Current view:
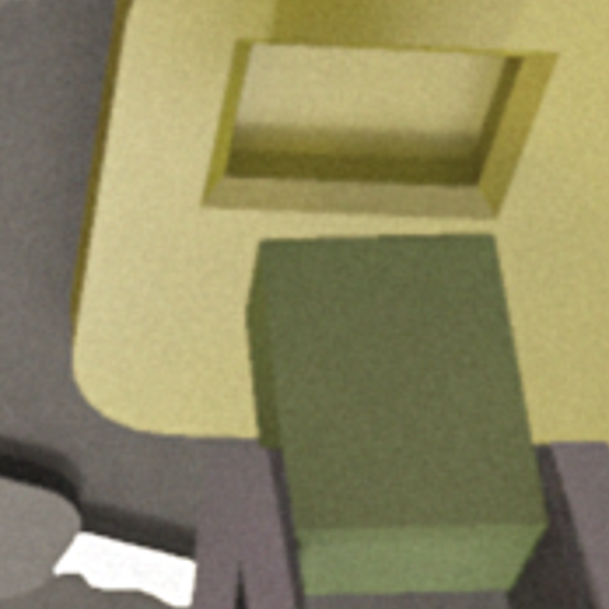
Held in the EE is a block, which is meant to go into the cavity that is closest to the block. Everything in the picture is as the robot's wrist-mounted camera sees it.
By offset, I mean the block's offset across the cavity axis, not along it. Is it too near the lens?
No
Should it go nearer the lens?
Yes
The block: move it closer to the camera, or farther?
Closer
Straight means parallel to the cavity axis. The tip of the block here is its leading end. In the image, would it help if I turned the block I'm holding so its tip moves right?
No
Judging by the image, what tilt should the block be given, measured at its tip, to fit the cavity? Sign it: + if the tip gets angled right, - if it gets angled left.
-3°
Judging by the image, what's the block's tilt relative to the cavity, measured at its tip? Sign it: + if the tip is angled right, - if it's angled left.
3°
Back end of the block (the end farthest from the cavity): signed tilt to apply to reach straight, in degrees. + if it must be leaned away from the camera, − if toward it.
-11°
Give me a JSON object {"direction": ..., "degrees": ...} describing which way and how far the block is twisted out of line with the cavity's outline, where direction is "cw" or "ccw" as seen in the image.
{"direction": "ccw", "degrees": 5}
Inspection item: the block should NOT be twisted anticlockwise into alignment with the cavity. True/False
True
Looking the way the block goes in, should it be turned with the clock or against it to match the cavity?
With it
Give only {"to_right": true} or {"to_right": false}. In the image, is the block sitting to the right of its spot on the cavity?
{"to_right": false}
